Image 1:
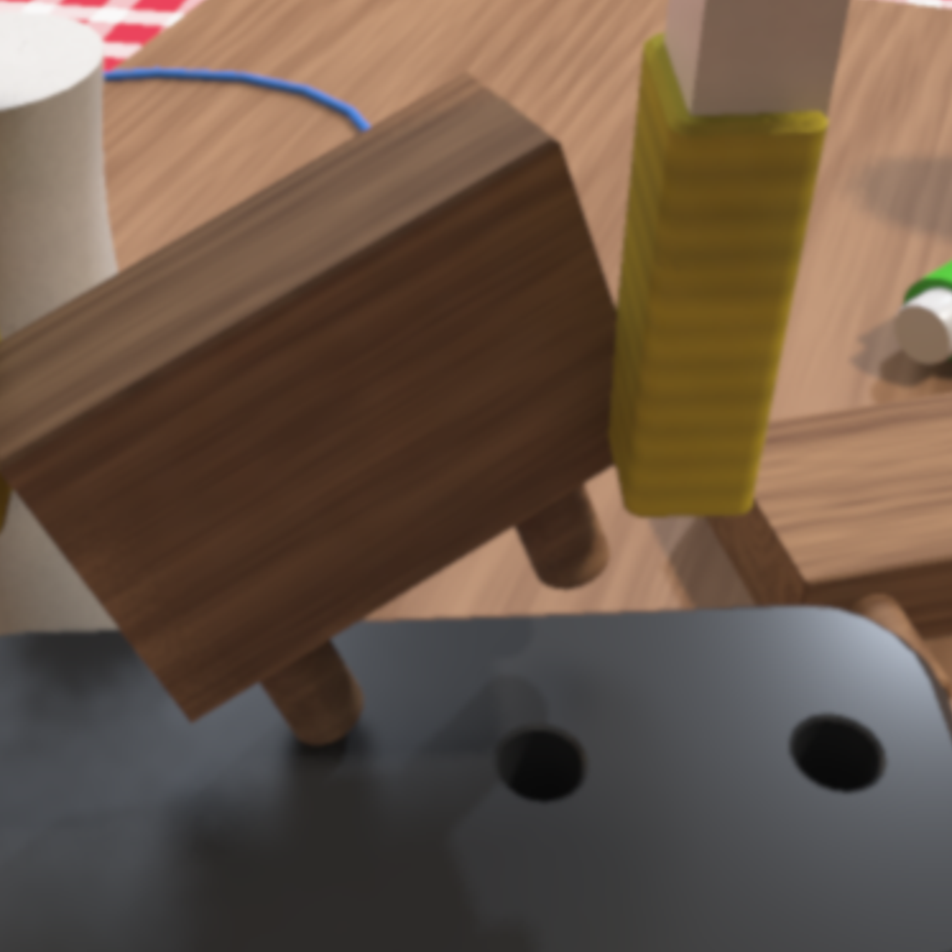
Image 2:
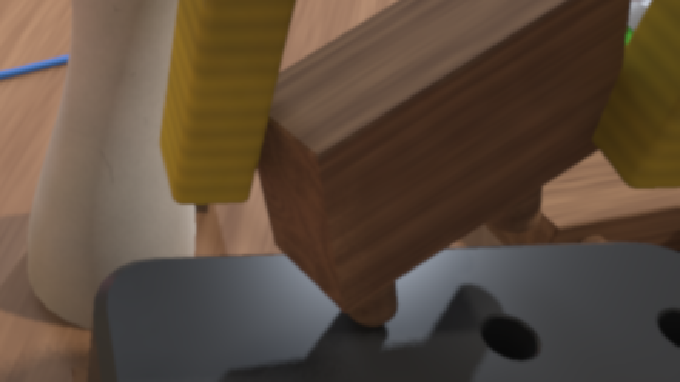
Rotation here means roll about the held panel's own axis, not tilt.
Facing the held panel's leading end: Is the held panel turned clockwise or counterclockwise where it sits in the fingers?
Clockwise
